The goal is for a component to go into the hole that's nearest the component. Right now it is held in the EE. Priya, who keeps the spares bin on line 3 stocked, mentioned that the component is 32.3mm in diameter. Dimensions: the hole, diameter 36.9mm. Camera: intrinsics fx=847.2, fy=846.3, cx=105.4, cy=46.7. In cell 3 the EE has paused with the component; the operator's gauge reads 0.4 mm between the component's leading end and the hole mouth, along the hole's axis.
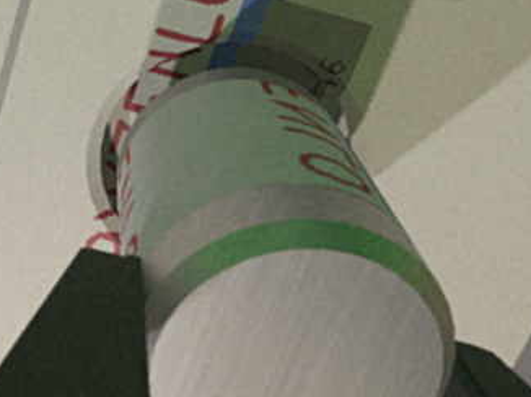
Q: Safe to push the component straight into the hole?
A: Yes. It's lined up and straight, so guide it straight in.
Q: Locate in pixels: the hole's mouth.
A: (226, 165)
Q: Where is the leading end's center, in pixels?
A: (228, 166)
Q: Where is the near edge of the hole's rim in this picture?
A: (193, 51)
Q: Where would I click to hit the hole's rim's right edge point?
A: (351, 131)
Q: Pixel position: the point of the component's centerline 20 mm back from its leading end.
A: (253, 243)
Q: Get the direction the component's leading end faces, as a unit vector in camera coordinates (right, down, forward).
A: [-0.01, -0.33, 0.94]
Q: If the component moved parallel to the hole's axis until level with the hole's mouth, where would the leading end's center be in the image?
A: (227, 165)
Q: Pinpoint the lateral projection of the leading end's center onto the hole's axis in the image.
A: (227, 166)
